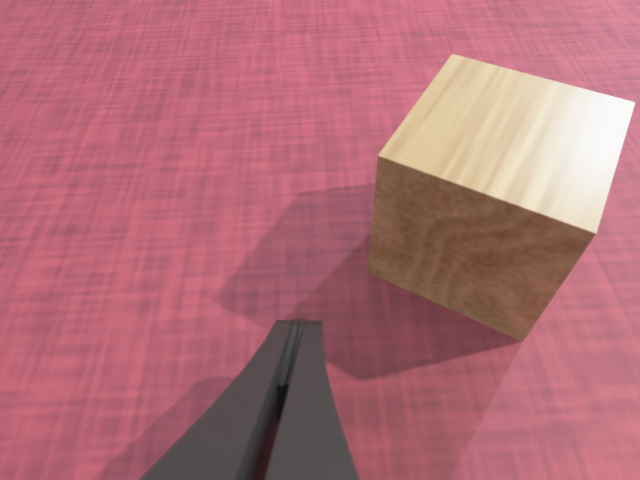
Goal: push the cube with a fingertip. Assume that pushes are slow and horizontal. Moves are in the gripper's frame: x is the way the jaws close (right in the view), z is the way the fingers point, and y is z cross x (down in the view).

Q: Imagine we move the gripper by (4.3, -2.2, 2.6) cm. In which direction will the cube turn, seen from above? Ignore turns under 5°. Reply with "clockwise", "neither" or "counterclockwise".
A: neither
